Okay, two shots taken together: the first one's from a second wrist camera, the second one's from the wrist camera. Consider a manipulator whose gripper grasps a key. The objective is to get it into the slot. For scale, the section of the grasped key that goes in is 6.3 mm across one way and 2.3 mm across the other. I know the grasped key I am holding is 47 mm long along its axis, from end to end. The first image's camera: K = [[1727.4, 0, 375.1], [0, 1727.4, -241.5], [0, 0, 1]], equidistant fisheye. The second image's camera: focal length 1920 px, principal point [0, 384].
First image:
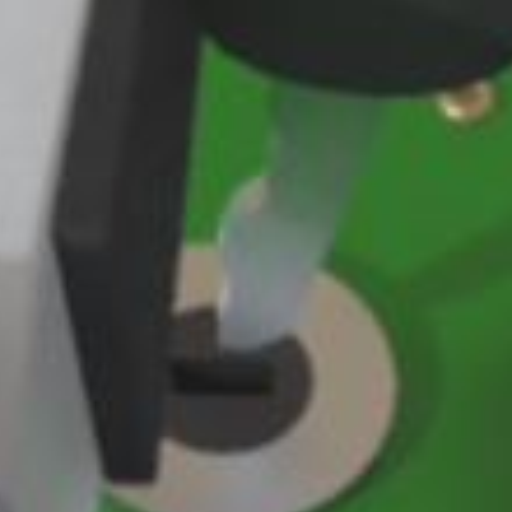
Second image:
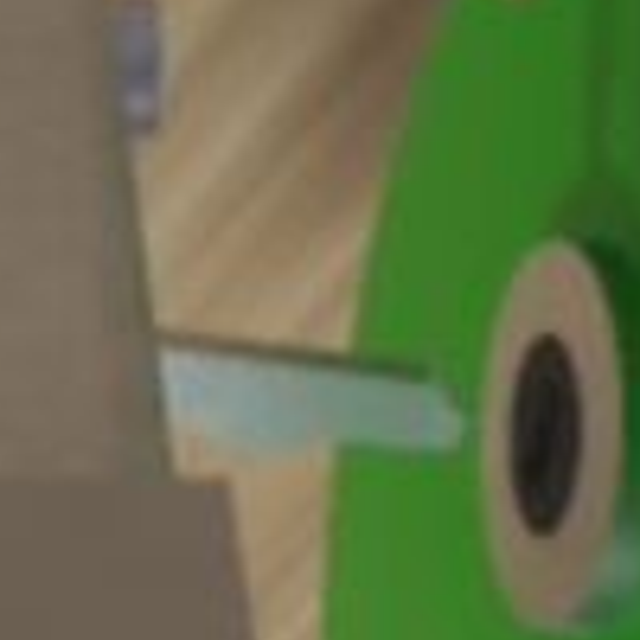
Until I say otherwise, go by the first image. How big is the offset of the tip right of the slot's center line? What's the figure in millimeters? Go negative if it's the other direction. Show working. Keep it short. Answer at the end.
Tip at [234, 333], slot at [222, 377]
Gap along the axis ≈ 5.6 mm
Pushed straight in, it lands at [233, 380]
Its miss has a component of 11.5 px right
Scale that way ≈ 15.0 px/mm
Offset = 11.5 / 15.0 = 0.8 mm
Answer: 0.8
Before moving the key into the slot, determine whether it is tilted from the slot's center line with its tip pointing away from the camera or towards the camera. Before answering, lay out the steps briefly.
Tip at [234, 333]
30 mm back along its center line: [339, 52]
If it were straight, that would be at [242, 3]
The difference has a component of 39.5 px towards the camera
At about 13.74 px/mm, that's 39.5 / 13.74 = 2.9 mm
Its back end leans asin(2.9 / 30) = 6° that way, so its tip points away from the camera
Answer: Away
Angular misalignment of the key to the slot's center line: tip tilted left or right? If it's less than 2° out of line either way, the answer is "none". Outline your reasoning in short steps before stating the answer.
Tip at [234, 333]
30 mm back along its center line: [339, 52]
If it were straight, that would be at [242, 3]
The difference has a component of 96.7 px right
At about 19.43 px/mm, that's 96.7 / 19.43 = 5.0 mm
Its back end leans asin(5.0 / 30) = 10° that way, so its tip points left
Answer: Left
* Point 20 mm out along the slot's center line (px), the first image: [224, 190]
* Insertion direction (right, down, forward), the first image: [-0.07, 0.81, 0.59]
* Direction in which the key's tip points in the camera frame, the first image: [-0.24, 0.73, 0.64]
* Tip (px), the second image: [454, 422]
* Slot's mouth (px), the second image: [543, 435]
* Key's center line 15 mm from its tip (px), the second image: [215, 392]
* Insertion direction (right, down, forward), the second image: [1.00, 0.04, 0.07]
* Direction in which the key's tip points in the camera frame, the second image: [0.96, 0.12, 0.24]
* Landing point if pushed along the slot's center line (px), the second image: [547, 426]
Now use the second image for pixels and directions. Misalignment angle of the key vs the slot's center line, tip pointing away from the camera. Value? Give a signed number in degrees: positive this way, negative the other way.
10
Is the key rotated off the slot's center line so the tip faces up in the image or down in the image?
Down
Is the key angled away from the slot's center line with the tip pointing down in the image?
Yes
